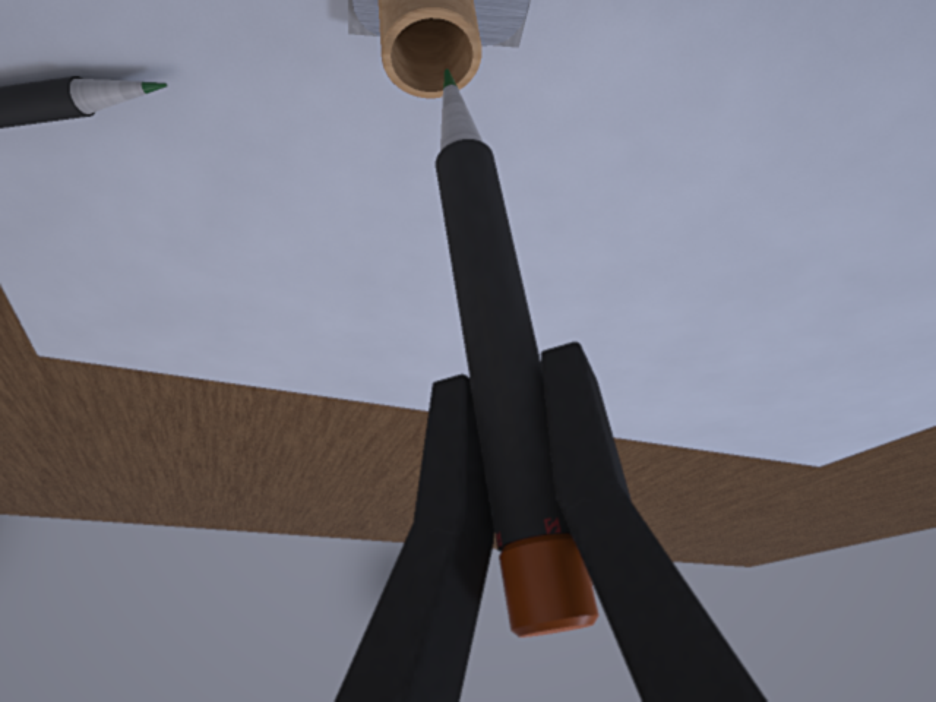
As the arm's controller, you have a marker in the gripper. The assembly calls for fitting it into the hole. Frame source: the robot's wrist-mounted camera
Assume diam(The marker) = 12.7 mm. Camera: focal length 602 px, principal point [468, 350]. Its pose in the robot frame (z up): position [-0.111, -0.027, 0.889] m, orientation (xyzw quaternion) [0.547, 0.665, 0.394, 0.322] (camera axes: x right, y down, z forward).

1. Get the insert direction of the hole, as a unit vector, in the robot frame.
[0.00, -0.10, -0.99]
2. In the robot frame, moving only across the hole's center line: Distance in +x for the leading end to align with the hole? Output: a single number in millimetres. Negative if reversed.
1.9
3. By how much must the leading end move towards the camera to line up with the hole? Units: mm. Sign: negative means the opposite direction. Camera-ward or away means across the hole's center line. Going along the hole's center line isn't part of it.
-1.1
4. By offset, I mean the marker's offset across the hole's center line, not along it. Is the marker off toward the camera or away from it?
toward
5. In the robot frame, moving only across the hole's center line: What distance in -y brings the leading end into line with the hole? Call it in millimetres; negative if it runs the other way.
2.7
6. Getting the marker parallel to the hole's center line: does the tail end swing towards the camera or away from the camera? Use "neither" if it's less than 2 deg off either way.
neither
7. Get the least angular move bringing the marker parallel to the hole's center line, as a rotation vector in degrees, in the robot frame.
[2, 1, 0]
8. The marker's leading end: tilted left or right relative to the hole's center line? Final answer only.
left
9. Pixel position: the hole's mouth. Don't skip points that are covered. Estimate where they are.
[432, 57]
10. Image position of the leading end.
[446, 71]
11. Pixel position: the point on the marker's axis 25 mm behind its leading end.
[461, 146]
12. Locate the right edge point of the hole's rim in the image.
[472, 51]
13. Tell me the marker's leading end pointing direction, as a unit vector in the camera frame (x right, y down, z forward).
[-0.14, -0.87, 0.48]
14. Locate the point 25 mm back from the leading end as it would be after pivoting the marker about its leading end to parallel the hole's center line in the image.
[457, 147]
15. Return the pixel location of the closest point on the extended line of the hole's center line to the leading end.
[434, 77]
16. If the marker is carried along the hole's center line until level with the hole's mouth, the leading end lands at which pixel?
[444, 51]
